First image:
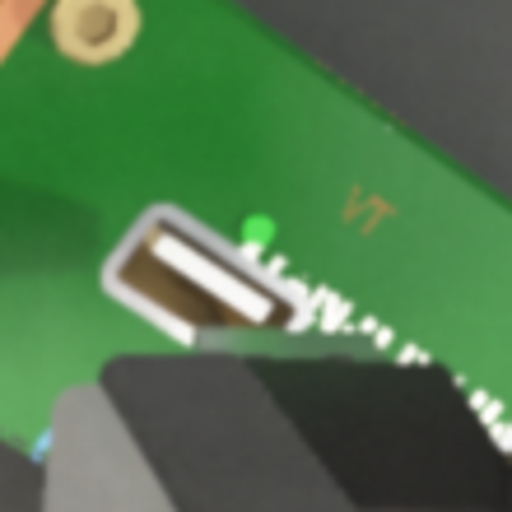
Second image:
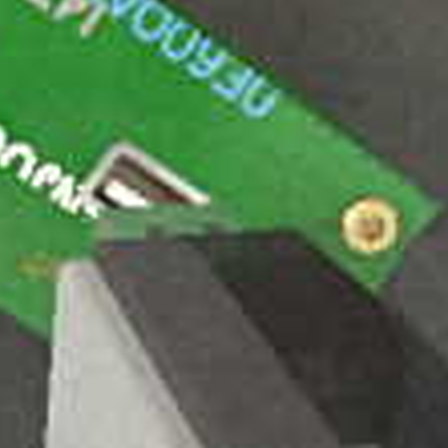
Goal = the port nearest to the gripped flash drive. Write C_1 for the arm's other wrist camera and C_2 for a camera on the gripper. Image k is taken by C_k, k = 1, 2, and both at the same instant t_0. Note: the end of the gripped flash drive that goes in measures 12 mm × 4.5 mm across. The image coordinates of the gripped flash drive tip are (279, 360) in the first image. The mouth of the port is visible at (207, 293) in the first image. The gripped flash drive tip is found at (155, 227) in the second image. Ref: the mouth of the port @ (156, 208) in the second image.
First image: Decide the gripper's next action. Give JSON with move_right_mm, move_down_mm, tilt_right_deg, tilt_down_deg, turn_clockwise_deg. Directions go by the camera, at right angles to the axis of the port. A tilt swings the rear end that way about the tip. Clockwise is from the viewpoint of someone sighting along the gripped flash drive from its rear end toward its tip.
{"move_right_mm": -2.5, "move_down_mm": -1.7, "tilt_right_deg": 7, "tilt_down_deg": 2, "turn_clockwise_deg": 33}
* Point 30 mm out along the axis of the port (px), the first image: (350, 478)
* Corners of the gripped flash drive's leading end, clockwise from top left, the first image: (190, 326), (372, 329), (365, 393), (184, 390)
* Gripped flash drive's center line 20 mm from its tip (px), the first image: (340, 484)
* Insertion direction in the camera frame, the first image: [-0.16, -0.15, 0.98]
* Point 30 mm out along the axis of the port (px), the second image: (260, 351)
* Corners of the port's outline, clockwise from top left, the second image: (121, 151), (223, 220), (190, 264), (88, 195)
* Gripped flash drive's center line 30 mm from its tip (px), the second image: (313, 389)
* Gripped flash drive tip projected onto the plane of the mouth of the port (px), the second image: (131, 193)
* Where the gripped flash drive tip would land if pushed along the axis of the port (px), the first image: (242, 313)
